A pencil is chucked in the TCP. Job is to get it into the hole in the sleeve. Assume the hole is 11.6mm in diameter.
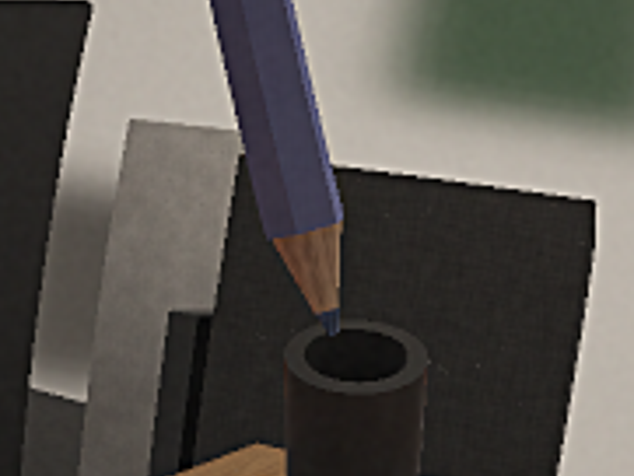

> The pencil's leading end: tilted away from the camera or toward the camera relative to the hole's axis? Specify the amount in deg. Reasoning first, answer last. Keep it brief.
If it were straight, the pencil would be seen about 61° from end-on
It's seen about 77° from end-on
Its back end leans 77 - 61 = 16° away from the camera, so its leading end points toward the camera
=> Toward, 16°

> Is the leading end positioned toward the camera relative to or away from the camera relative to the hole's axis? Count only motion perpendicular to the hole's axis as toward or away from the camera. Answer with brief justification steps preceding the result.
Leading end at (333, 335), hole at (356, 354)
Gap along the axis ≈ 3.7 mm
Pushed straight in, it lands at (332, 365)
Its miss has a component of 11.8 px toward the camera
Scale that way ≈ 4.73 px/mm
Offset = 11.8 / 4.73 = 2.5 mm
=> Toward

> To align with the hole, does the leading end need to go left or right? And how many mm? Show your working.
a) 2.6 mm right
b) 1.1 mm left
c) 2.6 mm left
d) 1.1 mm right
Leading end at (333, 335), hole at (356, 354)
Gap along the axis ≈ 3.7 mm
Pushed straight in, it lands at (332, 365)
Its miss has a component of 23.6 px left
Scale that way ≈ 9.22 px/mm
Offset = 23.6 / 9.22 = 2.6 mm
=> a

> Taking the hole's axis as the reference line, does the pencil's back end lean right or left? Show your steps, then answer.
Leading end at (333, 335)
30 mm back along its center line: (263, 54)
If it were straight, that would be at (341, 50)
The difference has a component of 82.7 px left
At about 10.23 px/mm, that's 82.7 / 10.23 = 8.1 mm
Its back end leans asin(8.1 / 30) = 16° that way, so its leading end points right
=> Left
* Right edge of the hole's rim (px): (408, 355)
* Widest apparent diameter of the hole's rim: 105 px
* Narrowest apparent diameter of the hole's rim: 53 px
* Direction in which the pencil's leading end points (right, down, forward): [0.23, 0.96, 0.15]
